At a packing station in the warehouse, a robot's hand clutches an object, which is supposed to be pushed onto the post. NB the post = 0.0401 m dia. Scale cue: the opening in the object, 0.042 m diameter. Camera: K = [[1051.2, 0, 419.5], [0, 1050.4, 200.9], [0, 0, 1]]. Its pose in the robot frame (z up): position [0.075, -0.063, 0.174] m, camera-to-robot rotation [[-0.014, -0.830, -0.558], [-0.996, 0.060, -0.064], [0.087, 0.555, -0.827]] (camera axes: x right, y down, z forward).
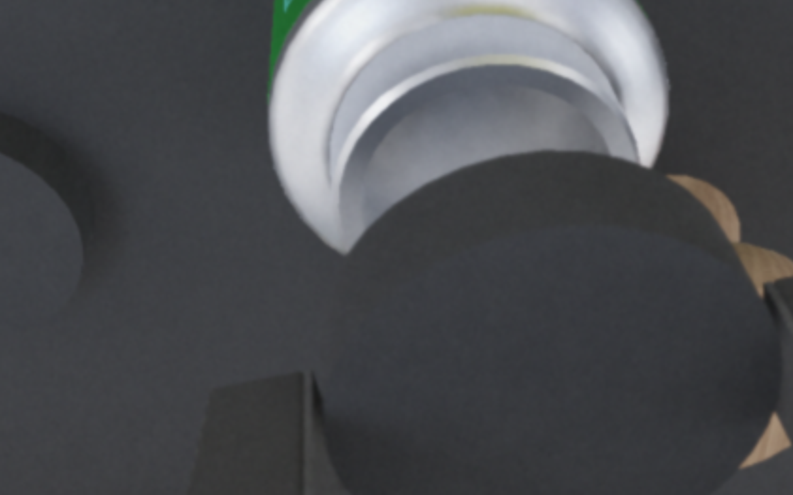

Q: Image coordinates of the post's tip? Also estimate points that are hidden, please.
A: (488, 199)
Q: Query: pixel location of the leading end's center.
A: (531, 327)
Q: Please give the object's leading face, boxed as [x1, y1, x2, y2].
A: [321, 148, 738, 470]
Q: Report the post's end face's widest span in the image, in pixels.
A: 301 px
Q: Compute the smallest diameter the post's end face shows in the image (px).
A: 246 px
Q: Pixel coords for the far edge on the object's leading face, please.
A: (566, 462)
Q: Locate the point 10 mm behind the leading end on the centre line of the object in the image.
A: (549, 393)
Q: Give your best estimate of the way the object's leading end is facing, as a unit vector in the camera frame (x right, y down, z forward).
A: [-0.09, -0.56, 0.82]
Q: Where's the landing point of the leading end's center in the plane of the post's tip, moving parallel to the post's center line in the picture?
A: (496, 194)
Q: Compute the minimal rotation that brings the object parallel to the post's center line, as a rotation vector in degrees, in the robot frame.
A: [0, 0, 0]
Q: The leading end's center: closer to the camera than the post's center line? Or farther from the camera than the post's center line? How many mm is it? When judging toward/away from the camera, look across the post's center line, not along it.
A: closer, 0.4 mm
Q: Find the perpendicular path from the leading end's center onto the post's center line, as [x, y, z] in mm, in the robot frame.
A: [-0.6, 0.9, 0.0]
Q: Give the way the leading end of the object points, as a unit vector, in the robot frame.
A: [0.01, 0.00, -1.00]
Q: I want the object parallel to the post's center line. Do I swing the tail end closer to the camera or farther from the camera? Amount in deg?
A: closer, 0.4°
